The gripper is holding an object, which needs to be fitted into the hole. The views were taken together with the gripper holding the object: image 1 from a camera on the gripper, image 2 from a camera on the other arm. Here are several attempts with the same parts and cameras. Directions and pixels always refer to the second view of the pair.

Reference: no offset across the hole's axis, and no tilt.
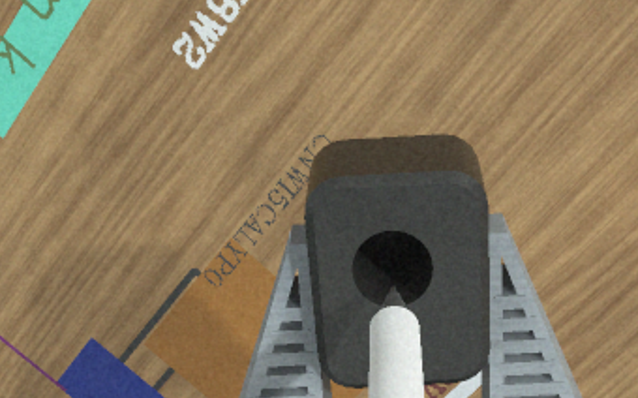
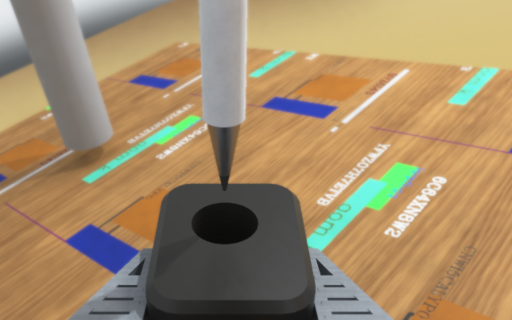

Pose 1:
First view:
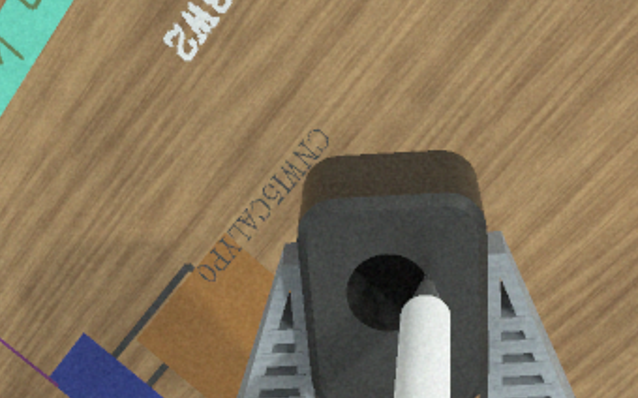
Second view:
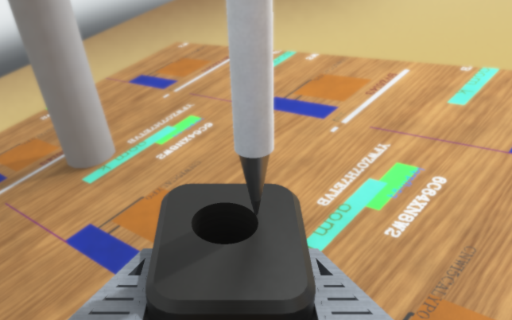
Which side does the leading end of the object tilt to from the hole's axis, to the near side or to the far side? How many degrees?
0 degrees
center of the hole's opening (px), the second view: (224, 222)
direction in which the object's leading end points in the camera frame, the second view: [0.05, 0.84, 0.54]
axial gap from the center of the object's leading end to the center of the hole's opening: 0.2 mm

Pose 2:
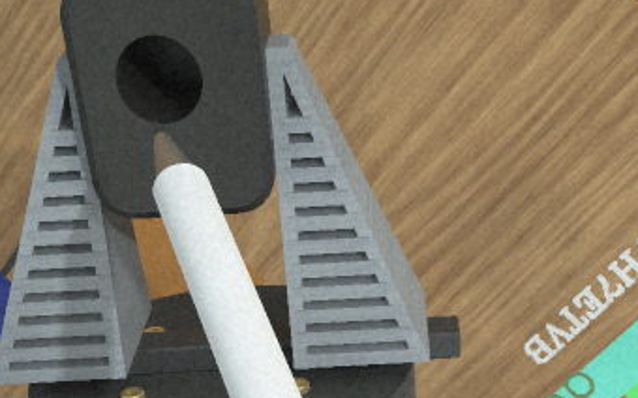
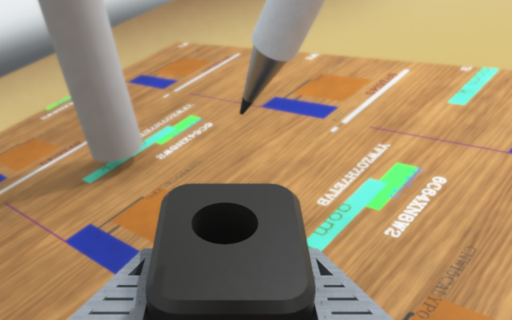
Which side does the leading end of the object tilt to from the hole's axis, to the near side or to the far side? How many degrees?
far side, 19 degrees
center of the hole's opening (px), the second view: (224, 222)
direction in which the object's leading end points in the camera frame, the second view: [-0.31, 0.58, 0.75]
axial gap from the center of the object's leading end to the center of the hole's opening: 27.4 mm

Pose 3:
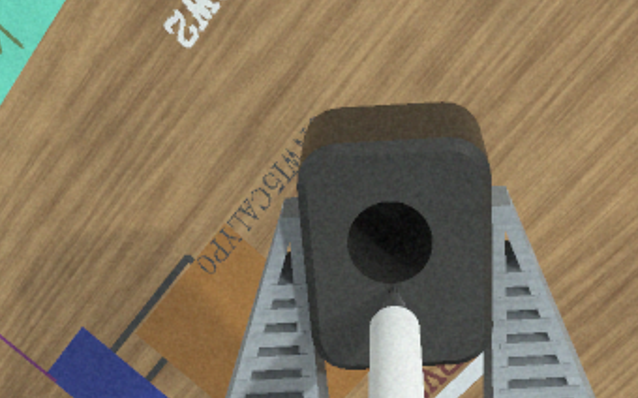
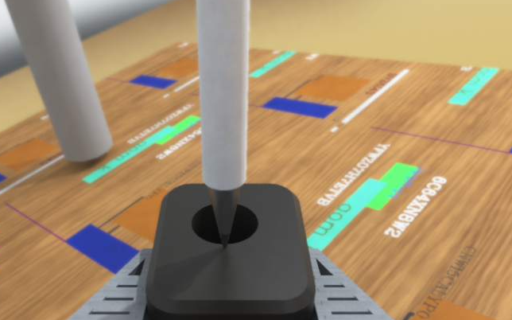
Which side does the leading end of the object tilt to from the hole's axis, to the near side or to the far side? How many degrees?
0 degrees
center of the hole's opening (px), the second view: (224, 222)
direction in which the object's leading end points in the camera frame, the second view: [0.00, 0.83, 0.55]
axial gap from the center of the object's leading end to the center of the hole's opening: 0.2 mm
